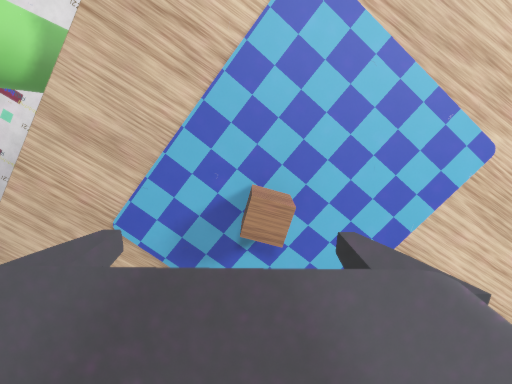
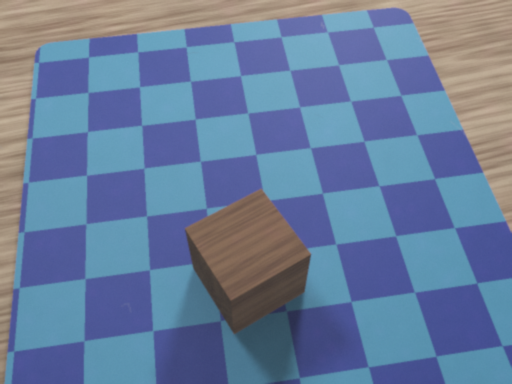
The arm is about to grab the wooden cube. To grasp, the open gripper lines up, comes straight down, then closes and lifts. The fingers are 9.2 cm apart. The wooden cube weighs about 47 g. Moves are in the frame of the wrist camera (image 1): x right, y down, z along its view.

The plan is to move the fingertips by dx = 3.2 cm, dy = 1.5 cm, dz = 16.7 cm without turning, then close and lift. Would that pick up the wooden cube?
Yes

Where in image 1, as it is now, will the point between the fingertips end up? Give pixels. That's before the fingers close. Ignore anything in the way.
(274, 224)

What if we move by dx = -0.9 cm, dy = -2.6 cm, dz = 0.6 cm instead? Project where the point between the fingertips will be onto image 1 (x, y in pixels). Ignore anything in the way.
(212, 180)

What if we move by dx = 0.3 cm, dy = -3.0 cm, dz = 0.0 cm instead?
(236, 170)
